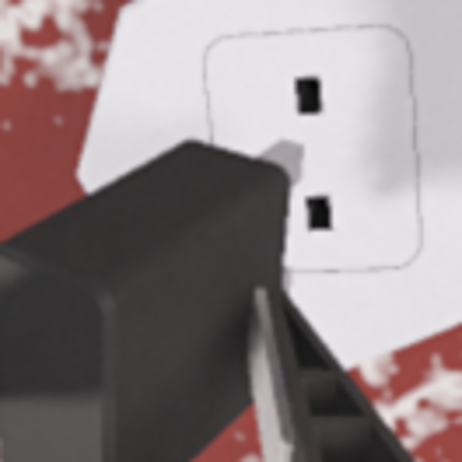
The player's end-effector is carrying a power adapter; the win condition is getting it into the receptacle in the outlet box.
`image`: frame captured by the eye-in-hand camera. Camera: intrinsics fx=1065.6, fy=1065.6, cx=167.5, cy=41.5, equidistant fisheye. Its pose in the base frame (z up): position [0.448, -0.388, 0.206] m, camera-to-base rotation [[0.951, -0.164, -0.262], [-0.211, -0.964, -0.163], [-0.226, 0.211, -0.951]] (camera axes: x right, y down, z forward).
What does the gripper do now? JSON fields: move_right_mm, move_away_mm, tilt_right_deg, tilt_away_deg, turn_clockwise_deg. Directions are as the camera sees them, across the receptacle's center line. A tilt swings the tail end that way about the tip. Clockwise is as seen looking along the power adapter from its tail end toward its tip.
{"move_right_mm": 0.8, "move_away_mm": -4.8, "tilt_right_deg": 19, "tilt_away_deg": -9, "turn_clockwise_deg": -11}
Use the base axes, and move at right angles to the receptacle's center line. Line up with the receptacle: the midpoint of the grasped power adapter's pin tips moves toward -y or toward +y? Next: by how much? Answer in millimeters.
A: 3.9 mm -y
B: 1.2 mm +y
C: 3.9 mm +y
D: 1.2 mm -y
C
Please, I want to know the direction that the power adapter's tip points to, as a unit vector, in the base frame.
[0.36, -0.02, -0.93]
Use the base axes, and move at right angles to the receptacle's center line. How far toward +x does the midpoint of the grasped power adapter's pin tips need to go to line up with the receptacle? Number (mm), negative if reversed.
2.9
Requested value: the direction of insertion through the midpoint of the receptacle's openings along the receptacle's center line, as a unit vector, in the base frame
[0.00, 0.00, -1.00]
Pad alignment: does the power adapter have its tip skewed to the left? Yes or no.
No
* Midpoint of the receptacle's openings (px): (314, 155)
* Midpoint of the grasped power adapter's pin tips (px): (287, 221)
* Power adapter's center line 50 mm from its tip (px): (96, 367)
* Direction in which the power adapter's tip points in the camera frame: [0.56, -0.24, 0.79]
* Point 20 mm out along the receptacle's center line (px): (301, 194)
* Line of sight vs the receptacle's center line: 19 degrees
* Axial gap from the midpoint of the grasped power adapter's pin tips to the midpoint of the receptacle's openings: 20.8 mm
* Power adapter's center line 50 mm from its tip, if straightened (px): (235, 376)
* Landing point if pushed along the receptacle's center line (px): (301, 178)
